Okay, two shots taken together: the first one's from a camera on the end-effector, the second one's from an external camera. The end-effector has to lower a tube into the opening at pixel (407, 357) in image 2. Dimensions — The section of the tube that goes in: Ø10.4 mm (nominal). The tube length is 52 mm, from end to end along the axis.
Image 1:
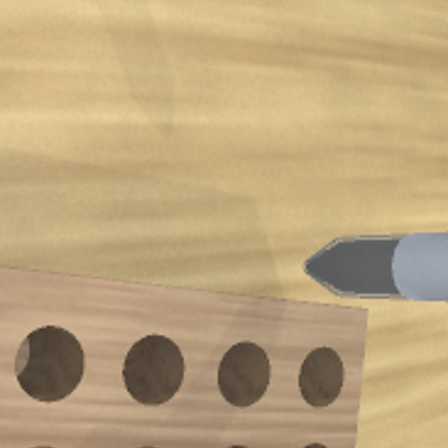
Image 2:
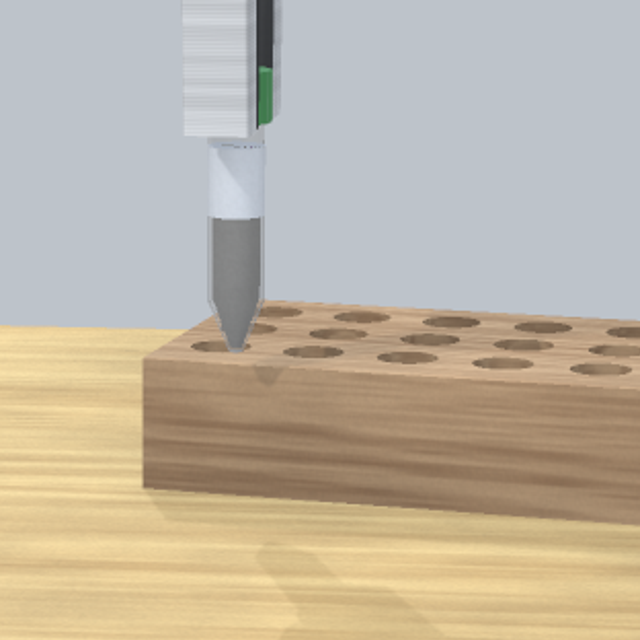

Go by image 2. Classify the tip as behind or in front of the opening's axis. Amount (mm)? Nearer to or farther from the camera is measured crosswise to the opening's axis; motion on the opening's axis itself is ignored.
in front, 12.0 mm
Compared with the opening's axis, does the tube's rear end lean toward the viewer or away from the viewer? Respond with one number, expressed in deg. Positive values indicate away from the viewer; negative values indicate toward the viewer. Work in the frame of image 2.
0
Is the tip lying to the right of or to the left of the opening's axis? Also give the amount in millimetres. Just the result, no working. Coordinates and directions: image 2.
left, 32.0 mm
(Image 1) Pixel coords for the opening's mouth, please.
(154, 370)
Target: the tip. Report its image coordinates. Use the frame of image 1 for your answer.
(308, 266)
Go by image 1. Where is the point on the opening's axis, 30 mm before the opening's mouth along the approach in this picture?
(271, 393)
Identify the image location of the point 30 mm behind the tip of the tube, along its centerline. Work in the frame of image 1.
(437, 266)
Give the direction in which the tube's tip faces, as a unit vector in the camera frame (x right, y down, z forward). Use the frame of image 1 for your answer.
[-0.58, 0.00, 0.81]
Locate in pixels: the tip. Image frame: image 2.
(235, 351)
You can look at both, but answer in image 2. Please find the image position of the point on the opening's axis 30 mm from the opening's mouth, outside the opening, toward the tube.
(410, 198)
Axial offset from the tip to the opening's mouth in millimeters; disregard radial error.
3.4 mm
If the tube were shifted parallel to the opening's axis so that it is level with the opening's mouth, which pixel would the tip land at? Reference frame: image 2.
(235, 369)
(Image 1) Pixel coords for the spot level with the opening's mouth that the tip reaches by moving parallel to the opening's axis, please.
(295, 266)
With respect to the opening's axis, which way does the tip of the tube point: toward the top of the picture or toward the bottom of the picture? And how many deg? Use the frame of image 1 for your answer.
0 degrees
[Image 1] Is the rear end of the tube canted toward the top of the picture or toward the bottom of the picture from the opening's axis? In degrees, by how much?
0 degrees
